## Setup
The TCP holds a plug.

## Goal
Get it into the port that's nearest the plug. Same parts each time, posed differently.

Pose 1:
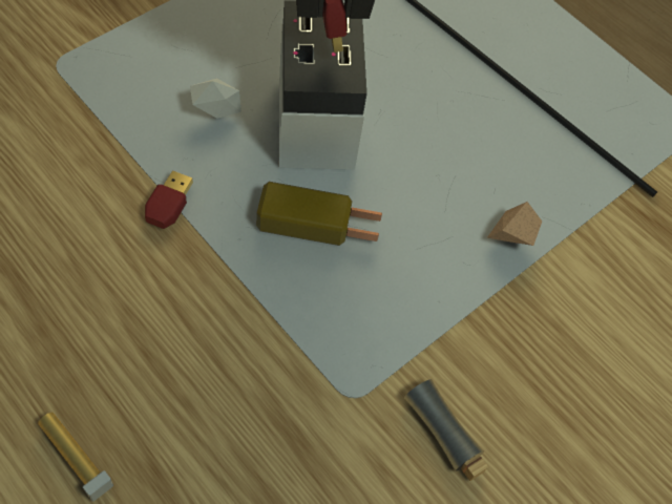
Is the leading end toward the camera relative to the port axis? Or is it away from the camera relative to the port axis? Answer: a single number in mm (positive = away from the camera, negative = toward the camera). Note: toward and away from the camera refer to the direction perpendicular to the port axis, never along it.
-4.3
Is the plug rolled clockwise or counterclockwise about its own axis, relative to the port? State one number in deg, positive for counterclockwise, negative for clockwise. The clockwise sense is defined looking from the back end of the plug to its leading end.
7
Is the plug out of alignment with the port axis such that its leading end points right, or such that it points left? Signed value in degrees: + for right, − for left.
9
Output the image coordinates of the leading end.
(336, 43)
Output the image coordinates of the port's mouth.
(344, 55)
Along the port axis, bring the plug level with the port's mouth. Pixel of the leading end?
(334, 60)
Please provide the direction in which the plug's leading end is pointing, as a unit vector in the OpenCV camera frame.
[0.07, 0.51, 0.86]

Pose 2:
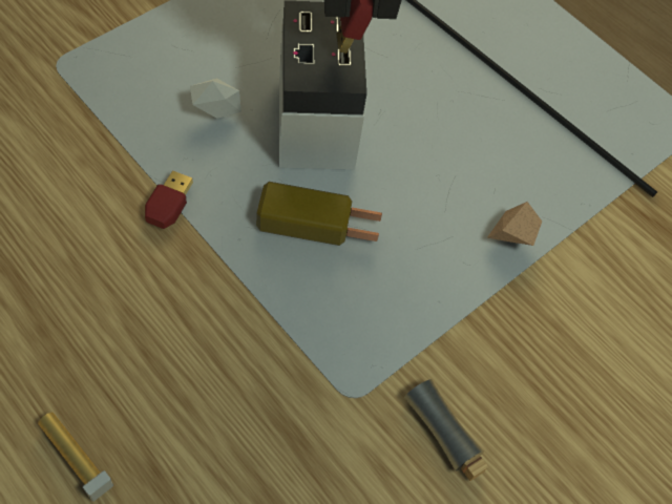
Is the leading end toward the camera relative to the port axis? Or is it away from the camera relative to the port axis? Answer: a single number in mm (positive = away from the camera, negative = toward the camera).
-1.5
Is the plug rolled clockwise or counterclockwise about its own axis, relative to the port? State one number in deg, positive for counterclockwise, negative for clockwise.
4
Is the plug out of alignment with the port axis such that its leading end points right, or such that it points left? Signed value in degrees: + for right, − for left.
-15
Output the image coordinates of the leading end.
(341, 43)
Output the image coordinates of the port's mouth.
(344, 55)
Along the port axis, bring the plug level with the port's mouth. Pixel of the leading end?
(339, 56)
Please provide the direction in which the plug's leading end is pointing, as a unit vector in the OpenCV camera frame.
[-0.34, 0.51, 0.79]

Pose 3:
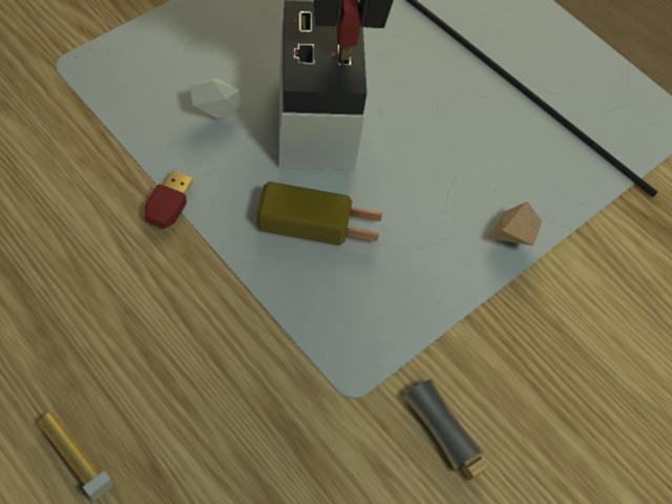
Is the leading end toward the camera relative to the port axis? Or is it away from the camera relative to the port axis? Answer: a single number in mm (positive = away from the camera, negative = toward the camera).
0.0
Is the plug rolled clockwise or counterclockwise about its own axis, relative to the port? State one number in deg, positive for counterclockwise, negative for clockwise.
0
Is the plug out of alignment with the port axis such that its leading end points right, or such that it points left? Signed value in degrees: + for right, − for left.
0
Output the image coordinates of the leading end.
(344, 51)
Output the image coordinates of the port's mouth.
(344, 55)
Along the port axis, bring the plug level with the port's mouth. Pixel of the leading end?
(344, 55)
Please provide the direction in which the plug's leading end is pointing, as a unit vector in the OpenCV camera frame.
[-0.08, 0.51, 0.86]

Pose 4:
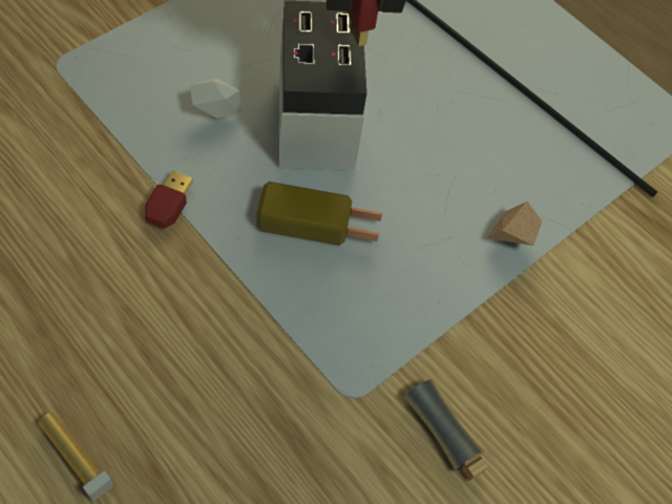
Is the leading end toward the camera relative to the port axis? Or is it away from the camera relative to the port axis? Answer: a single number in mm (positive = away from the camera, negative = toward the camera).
1.0
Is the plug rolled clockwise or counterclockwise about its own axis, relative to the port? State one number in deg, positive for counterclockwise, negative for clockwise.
19
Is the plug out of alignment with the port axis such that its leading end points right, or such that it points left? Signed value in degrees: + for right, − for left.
0
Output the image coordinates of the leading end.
(358, 37)
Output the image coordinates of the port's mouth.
(344, 55)
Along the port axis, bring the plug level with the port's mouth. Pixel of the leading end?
(355, 55)
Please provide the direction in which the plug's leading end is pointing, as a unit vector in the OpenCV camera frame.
[-0.08, 0.51, 0.86]

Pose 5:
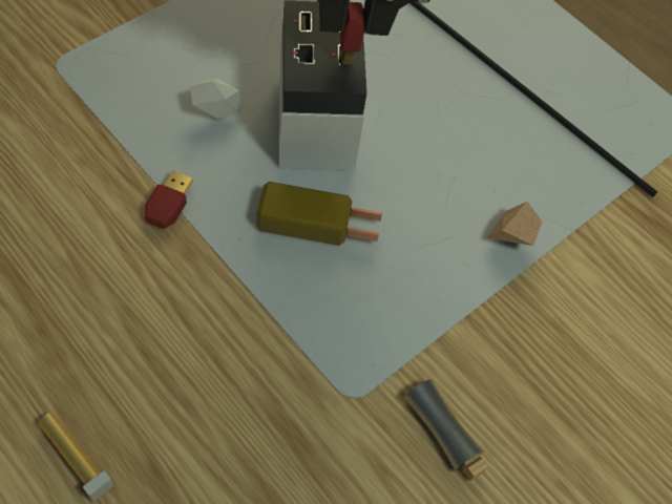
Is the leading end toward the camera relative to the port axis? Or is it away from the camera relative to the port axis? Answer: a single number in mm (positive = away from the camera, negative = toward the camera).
-0.8
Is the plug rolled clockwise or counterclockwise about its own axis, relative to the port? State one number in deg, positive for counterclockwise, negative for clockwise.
0
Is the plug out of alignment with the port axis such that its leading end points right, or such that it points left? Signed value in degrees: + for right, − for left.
-3
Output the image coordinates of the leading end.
(346, 55)
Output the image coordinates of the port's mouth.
(344, 55)
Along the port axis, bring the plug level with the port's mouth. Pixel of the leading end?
(346, 56)
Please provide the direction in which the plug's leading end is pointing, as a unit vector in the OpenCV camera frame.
[-0.12, 0.47, 0.87]

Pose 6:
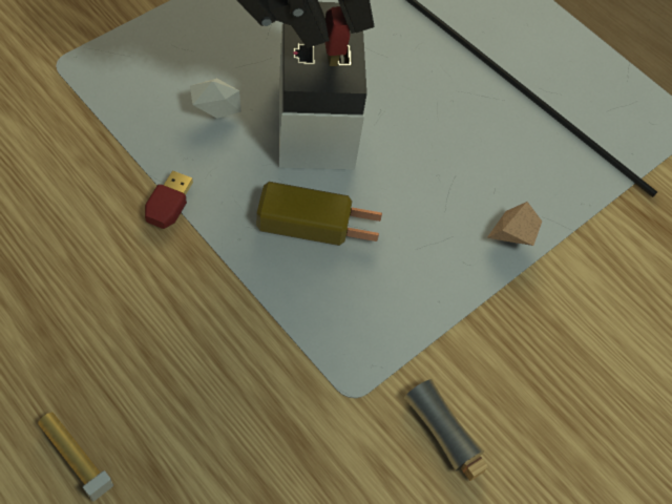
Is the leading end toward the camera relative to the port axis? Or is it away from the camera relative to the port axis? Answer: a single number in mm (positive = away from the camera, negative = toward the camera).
-2.8
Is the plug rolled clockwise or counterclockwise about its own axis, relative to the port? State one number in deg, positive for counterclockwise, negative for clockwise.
7
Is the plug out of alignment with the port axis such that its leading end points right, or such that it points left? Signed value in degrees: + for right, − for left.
-2
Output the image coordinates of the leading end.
(331, 56)
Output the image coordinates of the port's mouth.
(344, 55)
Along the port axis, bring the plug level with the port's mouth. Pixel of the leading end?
(331, 57)
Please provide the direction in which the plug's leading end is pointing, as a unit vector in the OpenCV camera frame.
[-0.11, 0.40, 0.91]

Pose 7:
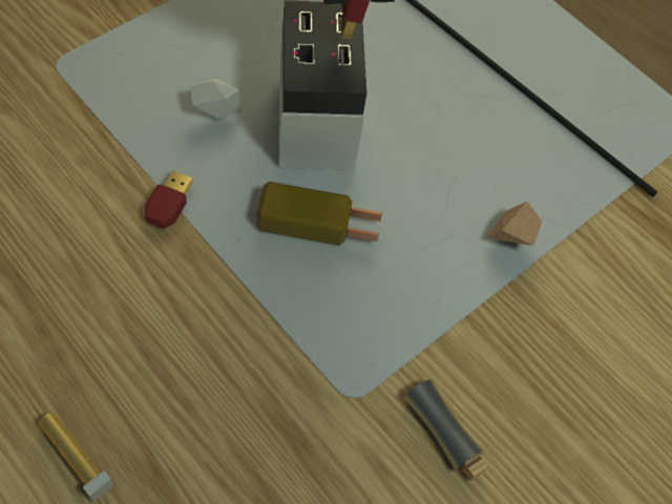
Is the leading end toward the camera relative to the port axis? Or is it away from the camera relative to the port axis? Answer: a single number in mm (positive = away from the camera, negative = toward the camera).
5.1
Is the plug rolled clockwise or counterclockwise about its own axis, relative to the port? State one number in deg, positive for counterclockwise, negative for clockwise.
0
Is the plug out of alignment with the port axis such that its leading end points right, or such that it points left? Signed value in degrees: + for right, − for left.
-9
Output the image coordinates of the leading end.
(345, 31)
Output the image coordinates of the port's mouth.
(344, 55)
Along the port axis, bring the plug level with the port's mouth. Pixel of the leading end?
(343, 47)
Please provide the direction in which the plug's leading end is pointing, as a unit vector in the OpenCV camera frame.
[-0.25, 0.60, 0.76]
